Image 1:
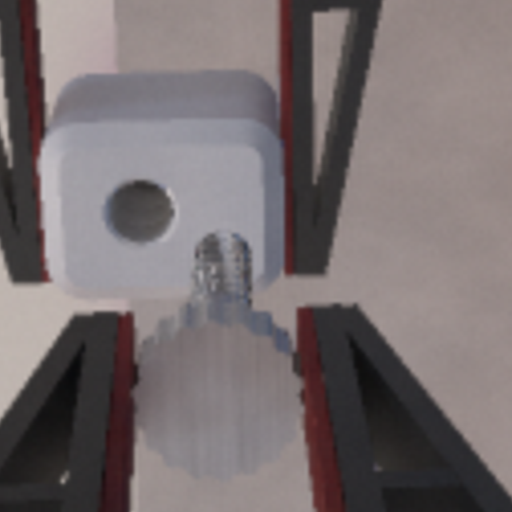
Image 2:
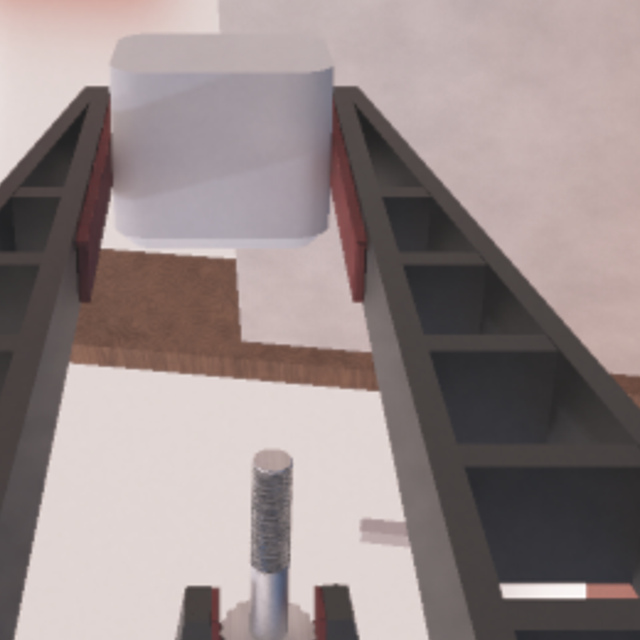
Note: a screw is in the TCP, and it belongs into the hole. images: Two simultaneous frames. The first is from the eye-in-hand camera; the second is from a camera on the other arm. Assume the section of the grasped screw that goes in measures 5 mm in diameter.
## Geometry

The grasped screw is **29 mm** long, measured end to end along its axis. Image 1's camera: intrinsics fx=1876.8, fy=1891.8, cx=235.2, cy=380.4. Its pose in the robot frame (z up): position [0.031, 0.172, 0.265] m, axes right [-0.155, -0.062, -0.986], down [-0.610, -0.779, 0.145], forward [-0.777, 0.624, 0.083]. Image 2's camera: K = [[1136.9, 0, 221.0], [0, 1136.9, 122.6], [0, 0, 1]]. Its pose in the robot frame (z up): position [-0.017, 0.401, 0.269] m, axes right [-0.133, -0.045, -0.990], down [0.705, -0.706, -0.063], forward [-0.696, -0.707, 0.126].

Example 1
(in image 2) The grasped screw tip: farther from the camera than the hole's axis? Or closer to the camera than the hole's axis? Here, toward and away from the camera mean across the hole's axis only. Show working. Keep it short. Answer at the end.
Image 2: tip at (272, 459), hole at (203, 225)
Image 1: tip at (222, 257), hole at (141, 213)
Let g be the gap along the axis, d the offset away from image 2's camera, and s the offset to the right in image 2
s ≈ 8.2 mm
In image 2 it looks 27.6 mm out along the axis: 0.92 g - 0.38 d + 0.01 s = 27.6
In image 1 it looks 2.7 mm out along the axis: 0.32 g + 0.93 d - 0.17 s = 2.7
Solving: g = 27.8 mm, d = -5.2 mm
Answer: Closer
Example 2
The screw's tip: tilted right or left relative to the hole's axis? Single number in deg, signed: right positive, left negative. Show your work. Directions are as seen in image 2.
Tip at (272, 459)
20 mm back along its center line: (269, 599)
If it were straight, that would be at (270, 599)
The difference has a component of 1.6 px left
At about 8.1 px/mm, that's 1.6 / 8.1 = 0.2 mm
Its back end leans asin(0.2 / 20) = 1° that way, so its tip points right
Answer: 1
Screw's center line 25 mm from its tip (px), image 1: (218, 379)
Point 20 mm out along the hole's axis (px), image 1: (131, 287)
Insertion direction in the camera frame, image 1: [-0.01, -0.40, 0.92]
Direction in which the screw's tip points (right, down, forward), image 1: [0.00, -0.40, 0.92]
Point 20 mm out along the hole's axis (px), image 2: (204, 379)
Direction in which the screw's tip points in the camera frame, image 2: [0.01, -0.95, -0.30]
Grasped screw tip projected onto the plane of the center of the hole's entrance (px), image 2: (276, 243)
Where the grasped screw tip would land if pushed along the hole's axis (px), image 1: (223, 158)
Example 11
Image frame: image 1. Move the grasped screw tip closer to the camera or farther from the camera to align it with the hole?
Farther
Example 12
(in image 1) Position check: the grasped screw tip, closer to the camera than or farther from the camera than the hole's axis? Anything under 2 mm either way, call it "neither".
Closer
